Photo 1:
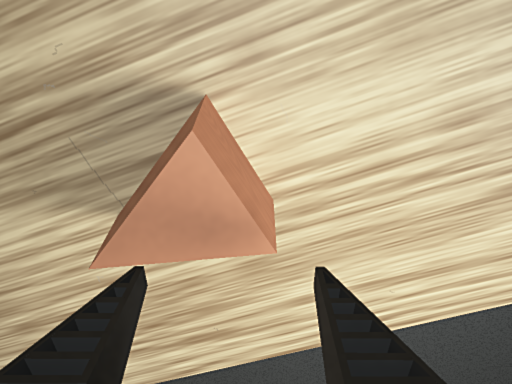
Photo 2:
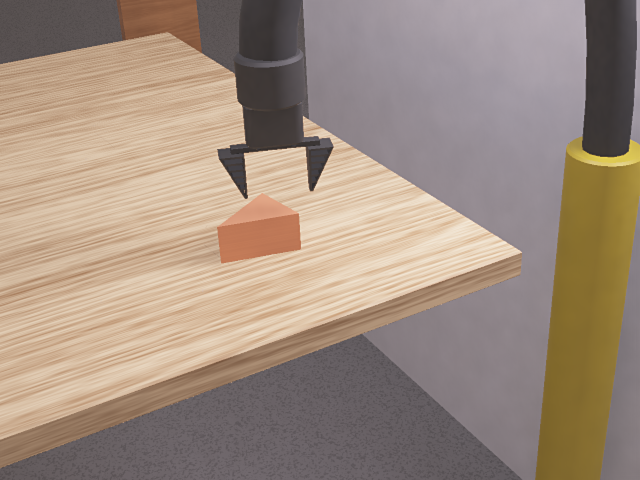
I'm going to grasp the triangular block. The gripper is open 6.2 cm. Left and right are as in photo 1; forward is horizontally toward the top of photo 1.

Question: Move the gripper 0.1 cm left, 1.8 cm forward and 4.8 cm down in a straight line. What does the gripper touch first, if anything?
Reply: The triangular block
